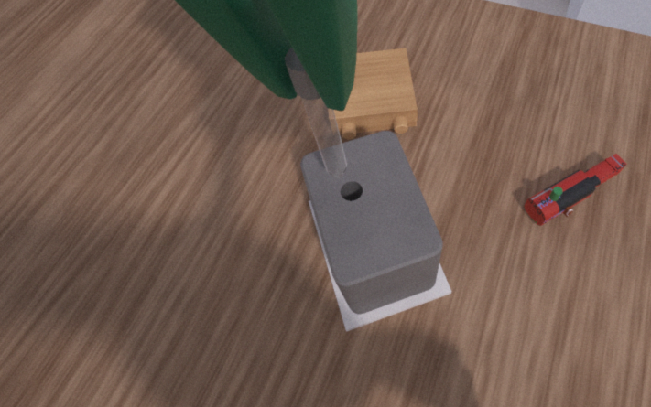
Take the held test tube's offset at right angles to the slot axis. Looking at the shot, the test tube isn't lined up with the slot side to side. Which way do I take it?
Right

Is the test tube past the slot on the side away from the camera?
Yes
